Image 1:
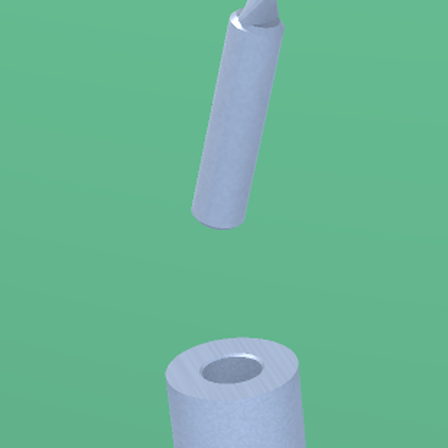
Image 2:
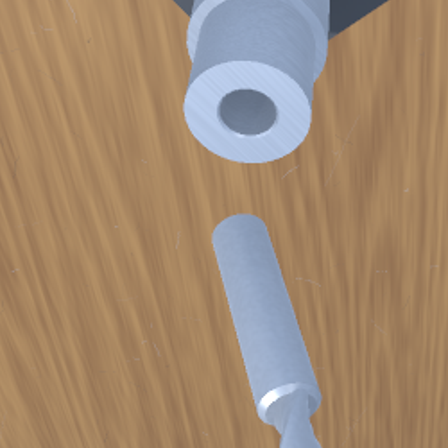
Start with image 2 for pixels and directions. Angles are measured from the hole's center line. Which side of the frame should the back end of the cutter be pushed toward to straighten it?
Left
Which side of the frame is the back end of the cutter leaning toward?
Right
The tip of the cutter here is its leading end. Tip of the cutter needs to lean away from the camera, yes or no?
No
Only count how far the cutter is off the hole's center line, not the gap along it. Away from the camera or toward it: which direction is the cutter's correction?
Toward the camera.
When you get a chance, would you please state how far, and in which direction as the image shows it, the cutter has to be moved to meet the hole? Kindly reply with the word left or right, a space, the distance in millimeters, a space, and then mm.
left 1.0 mm
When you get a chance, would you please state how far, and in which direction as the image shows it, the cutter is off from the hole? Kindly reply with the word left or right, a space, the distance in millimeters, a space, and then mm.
right 1.0 mm
